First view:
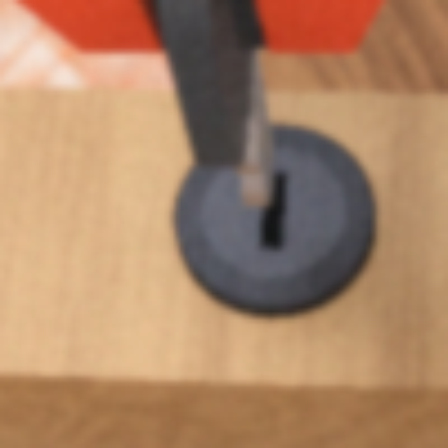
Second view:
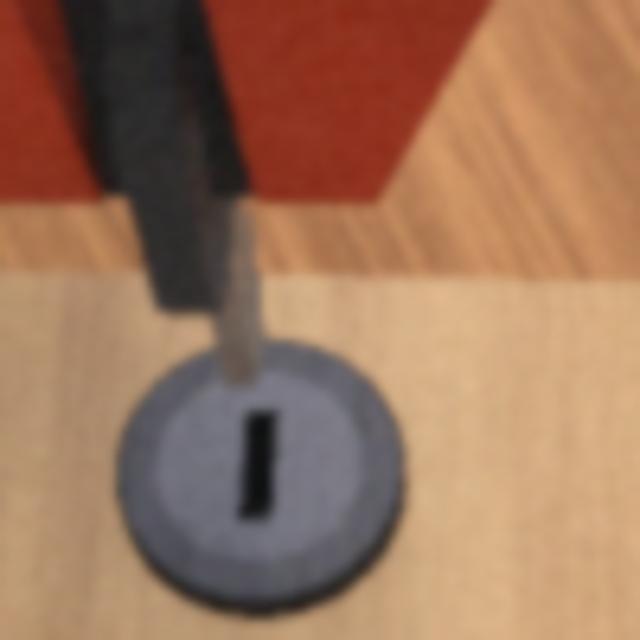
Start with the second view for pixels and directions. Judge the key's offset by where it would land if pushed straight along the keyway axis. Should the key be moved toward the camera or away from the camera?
toward the camera
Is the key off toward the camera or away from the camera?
away from the camera
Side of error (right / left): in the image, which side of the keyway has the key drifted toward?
Right
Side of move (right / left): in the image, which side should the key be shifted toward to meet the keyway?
Left
